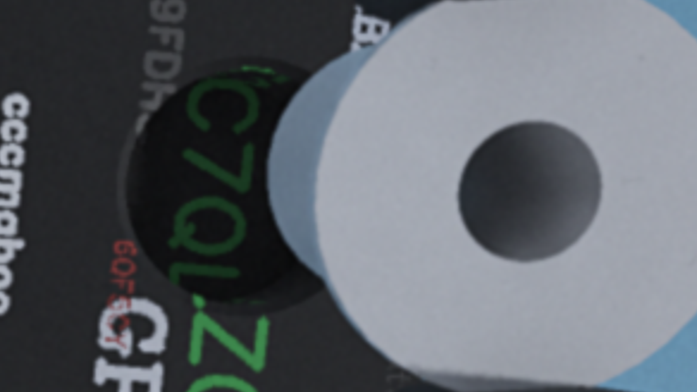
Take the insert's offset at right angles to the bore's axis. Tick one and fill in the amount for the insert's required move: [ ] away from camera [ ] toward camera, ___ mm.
Toward camera, 6.2 mm
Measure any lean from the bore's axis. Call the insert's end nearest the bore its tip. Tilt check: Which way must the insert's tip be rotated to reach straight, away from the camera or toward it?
The tip must be rotated 3.8° toward the camera.
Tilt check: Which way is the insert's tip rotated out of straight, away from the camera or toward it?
The tip is rotated 3.8° away from the camera.
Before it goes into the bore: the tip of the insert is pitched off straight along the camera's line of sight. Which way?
Away from the lens
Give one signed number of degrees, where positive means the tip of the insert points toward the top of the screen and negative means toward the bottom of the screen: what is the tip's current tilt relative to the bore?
5.3
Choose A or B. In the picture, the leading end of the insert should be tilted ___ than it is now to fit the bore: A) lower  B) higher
A
